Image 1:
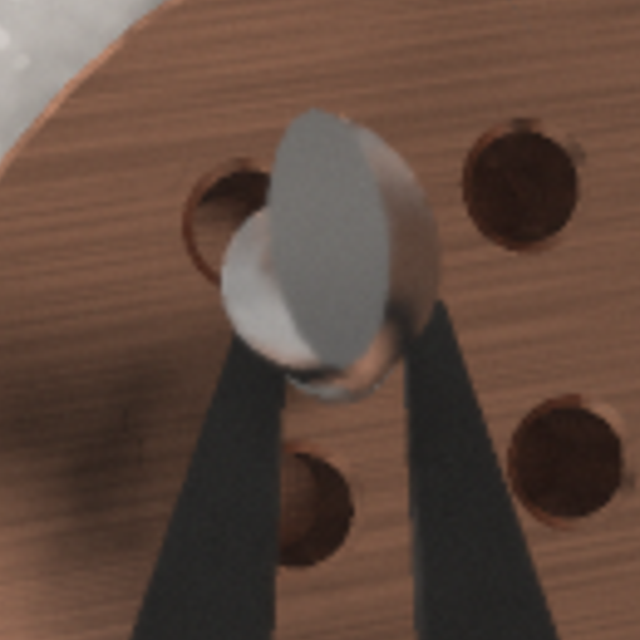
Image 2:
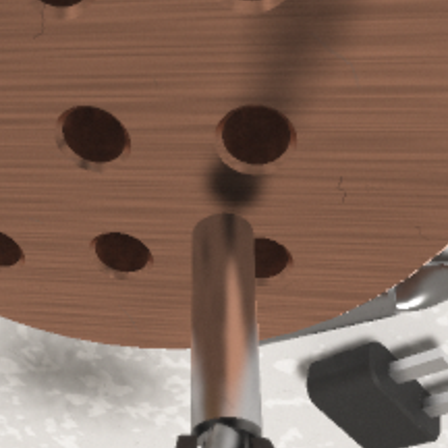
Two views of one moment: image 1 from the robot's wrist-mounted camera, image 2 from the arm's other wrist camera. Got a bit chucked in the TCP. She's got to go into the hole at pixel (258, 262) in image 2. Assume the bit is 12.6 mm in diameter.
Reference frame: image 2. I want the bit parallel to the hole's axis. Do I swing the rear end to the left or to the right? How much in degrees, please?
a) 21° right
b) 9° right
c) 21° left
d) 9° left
d
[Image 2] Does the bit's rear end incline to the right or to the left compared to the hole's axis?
Right
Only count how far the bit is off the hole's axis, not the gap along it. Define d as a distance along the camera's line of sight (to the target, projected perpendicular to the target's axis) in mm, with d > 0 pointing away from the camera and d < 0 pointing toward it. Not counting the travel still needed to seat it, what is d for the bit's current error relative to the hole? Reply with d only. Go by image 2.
-14
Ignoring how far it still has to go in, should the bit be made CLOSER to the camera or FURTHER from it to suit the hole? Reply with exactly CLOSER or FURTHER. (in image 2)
FURTHER
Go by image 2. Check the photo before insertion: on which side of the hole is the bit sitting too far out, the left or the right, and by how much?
The left, 9 mm
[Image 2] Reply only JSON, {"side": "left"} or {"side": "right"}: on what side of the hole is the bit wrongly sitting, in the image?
{"side": "left"}
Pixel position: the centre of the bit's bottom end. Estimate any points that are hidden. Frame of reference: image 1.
[337, 348]
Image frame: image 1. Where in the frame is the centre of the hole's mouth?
[252, 226]
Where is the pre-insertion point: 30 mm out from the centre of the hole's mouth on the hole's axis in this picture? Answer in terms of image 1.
[287, 194]
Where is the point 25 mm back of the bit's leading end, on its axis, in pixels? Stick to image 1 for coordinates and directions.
[336, 335]
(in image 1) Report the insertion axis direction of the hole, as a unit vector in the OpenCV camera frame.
[-0.16, 0.04, 0.99]
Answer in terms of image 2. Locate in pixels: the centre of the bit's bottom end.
[222, 231]
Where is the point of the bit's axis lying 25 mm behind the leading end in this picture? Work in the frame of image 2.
[224, 329]
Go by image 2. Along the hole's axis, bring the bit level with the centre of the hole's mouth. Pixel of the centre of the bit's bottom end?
[226, 210]
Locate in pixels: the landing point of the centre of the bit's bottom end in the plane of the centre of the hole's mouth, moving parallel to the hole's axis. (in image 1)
[329, 349]
